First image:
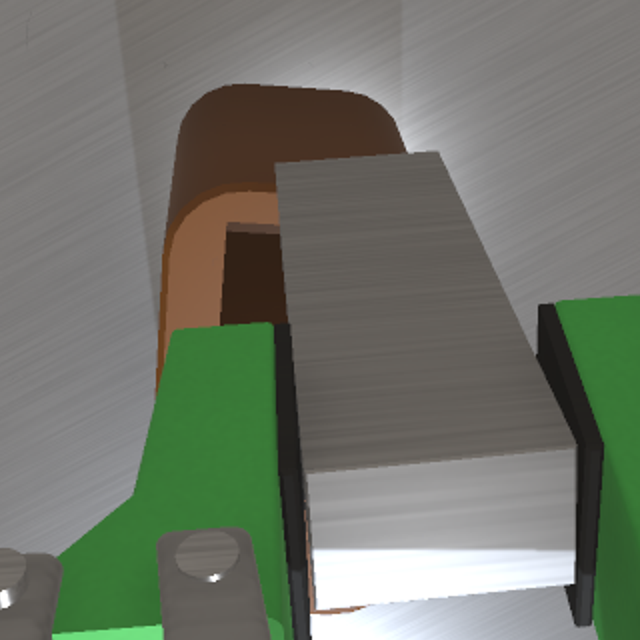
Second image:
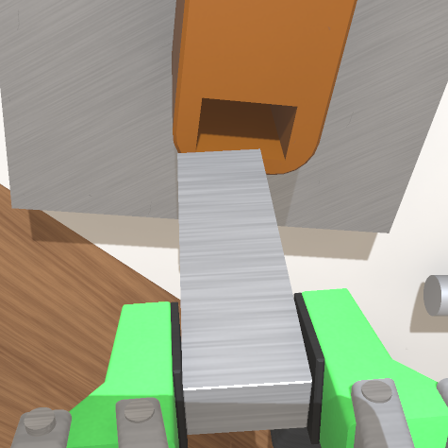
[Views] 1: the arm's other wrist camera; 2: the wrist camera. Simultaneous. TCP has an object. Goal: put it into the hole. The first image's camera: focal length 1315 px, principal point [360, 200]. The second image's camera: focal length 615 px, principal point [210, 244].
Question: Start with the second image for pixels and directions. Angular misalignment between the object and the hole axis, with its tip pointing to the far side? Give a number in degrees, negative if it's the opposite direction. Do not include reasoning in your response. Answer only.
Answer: 0

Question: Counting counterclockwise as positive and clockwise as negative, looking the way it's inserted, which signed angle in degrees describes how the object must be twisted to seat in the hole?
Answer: -9°

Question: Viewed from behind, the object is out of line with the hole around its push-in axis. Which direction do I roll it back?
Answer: Clockwise

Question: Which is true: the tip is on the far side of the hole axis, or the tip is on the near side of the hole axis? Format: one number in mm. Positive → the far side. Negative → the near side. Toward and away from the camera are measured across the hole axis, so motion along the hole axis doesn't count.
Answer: 11.0

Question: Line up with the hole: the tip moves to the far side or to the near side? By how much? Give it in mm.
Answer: near side, 11.0 mm

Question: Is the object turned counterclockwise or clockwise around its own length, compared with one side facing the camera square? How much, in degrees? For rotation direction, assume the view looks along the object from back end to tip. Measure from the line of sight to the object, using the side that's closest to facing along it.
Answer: clockwise, 5 degrees
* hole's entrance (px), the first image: [311, 280]
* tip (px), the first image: [359, 203]
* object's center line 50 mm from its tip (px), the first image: [401, 365]
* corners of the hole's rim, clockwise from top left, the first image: [226, 221], [405, 232], [392, 337], [219, 328]
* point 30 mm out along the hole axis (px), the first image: [325, 377]
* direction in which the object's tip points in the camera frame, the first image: [-0.09, -0.34, 0.93]
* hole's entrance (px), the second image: [245, 130]
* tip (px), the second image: [219, 172]
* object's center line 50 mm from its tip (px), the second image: [233, 294]
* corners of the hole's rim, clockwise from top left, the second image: [202, 97], [297, 106], [285, 160], [195, 153]
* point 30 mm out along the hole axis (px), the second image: [257, 192]
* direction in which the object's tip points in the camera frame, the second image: [-0.05, -0.63, 0.77]
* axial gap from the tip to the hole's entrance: 1.6 mm
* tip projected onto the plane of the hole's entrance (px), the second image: [218, 169]
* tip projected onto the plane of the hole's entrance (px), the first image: [358, 199]

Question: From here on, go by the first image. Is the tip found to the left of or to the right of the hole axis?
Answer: right

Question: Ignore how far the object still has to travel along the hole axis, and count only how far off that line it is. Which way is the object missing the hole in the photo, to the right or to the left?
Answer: It's missing it to the right.
